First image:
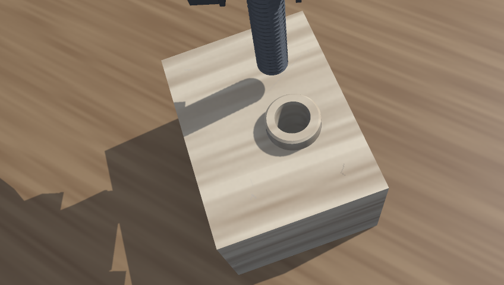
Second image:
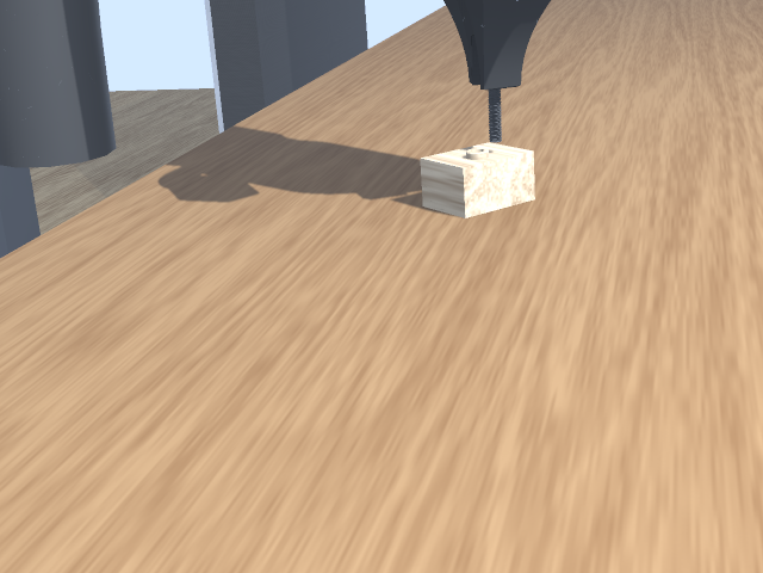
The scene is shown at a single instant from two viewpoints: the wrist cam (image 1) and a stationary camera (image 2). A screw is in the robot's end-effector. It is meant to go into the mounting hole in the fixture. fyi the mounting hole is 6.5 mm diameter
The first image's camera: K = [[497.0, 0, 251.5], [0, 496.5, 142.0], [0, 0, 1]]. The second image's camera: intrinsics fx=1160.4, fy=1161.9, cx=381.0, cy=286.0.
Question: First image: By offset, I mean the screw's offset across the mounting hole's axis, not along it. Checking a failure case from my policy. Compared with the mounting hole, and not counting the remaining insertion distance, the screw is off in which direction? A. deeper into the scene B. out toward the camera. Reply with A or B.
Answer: A
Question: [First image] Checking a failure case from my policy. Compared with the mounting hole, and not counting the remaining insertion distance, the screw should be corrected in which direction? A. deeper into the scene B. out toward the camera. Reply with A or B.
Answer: B
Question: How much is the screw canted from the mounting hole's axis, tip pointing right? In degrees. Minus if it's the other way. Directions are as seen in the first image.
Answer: -2
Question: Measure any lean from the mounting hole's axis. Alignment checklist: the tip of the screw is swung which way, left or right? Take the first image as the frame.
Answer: left
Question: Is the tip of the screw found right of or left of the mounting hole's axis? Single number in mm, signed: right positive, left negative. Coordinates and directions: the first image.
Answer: -2.0
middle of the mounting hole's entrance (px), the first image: (292, 117)
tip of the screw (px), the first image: (272, 62)
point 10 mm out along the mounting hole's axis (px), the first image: (288, 88)
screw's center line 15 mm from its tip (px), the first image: (266, 8)
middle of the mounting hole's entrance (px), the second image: (477, 150)
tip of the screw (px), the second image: (495, 141)
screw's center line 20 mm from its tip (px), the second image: (494, 97)
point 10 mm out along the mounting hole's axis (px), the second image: (476, 128)
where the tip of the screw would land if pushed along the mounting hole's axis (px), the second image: (495, 146)
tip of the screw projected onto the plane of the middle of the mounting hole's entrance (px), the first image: (273, 69)
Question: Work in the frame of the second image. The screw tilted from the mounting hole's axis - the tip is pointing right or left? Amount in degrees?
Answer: left, 1 deg
